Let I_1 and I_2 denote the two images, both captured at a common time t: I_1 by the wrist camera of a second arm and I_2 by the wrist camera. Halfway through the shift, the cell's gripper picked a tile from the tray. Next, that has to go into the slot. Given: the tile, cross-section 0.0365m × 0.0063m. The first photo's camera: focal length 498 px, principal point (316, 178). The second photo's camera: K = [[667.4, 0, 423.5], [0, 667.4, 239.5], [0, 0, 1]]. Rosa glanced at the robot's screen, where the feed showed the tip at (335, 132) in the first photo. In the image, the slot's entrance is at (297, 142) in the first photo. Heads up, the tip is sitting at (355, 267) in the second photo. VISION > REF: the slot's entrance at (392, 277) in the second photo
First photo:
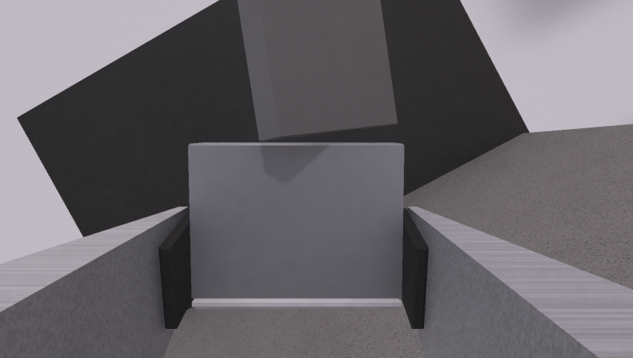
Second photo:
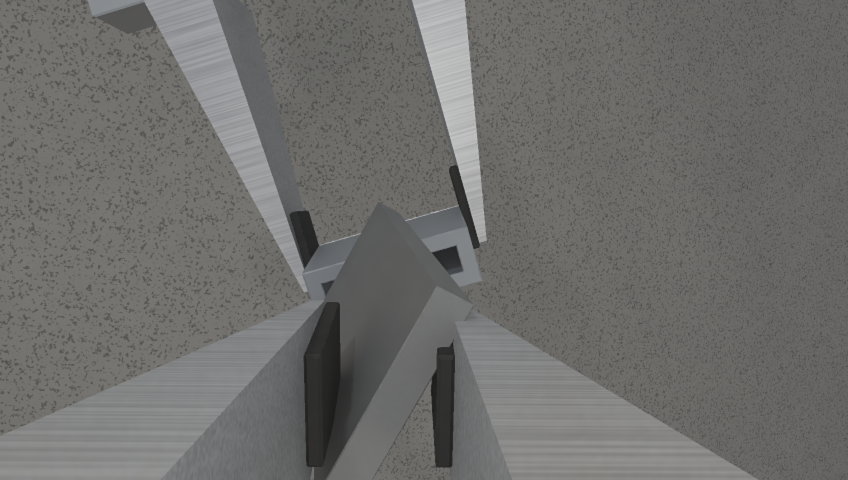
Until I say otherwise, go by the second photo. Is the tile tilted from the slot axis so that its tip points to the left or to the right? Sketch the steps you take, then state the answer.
Tip at (355, 267)
50 mm back along its center line: (372, 330)
If it were straight, that would be at (332, 333)
The difference has a component of 38.6 px to the right
At about 5.26 px/mm, that's 38.6 / 5.26 = 7.3 mm
Its rear end leans asin(7.3 / 50) = 8° that way, so its tip points to the left
=> Left
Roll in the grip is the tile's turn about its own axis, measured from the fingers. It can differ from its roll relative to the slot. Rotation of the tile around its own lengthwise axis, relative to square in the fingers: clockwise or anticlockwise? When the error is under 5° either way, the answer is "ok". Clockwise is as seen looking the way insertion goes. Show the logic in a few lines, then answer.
Across its tip, its midline runs from (344, 262) to (365, 272)
Square in the fingers, that would run from (343, 267) to (367, 267)
So it's rolled about 29° clockwise
=> Clockwise
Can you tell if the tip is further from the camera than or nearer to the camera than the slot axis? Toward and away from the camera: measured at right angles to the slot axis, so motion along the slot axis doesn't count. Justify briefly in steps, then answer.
The second photo: tip at (355, 267), slot at (392, 277)
The first photo: tip at (335, 132), slot at (297, 142)
Let g be the gap along the axis, d the offset away from the second photo's camera, and s the offset to the right in the second photo
s ≈ -10.3 mm
In the second photo it looks -1.6 mm out along the axis: 0.27 g + 0.96 d + 0.1 s = -1.6
In the first photo it looks 2.3 mm out along the axis: 1.0 g + 0.02 d + 0.01 s = 2.3
Solving: g = 2.4 mm, d = -1.3 mm
=> Nearer
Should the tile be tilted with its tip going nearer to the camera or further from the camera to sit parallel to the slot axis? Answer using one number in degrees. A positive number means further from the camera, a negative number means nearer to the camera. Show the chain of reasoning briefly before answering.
Tip at (355, 267)
50 mm back along its center line: (372, 330)
If it were straight, that would be at (332, 333)
The difference has a component of 10.3 px nearer to the camera
At about 4.96 px/mm, that's 10.3 / 4.96 = 2.1 mm
Its rear end leans asin(2.1 / 50) = 2° that way, so its tip points further from the camera
=> -2
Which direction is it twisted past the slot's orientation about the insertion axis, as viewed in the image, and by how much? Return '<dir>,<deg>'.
counterclockwise,44
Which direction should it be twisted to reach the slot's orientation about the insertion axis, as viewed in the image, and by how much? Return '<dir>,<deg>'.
clockwise,44
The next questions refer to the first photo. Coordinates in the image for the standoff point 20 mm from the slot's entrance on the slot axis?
(297, 53)
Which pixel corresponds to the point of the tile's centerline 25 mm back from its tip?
(318, 15)
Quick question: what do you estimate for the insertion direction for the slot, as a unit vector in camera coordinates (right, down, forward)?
[0.00, 1.00, 0.09]
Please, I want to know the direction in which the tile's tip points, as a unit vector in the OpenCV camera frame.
[0.15, 0.99, 0.05]
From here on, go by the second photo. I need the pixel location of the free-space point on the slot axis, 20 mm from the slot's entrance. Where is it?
(389, 300)
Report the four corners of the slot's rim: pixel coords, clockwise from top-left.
(321, 284), (456, 245), (463, 271), (329, 309)
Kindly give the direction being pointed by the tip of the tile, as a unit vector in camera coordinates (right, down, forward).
[-0.17, -0.20, 0.97]
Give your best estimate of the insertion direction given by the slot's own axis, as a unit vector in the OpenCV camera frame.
[-0.02, -0.21, 0.98]
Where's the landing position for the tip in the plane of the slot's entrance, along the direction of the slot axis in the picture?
(355, 265)
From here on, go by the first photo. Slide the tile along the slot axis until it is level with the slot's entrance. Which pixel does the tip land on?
(335, 143)
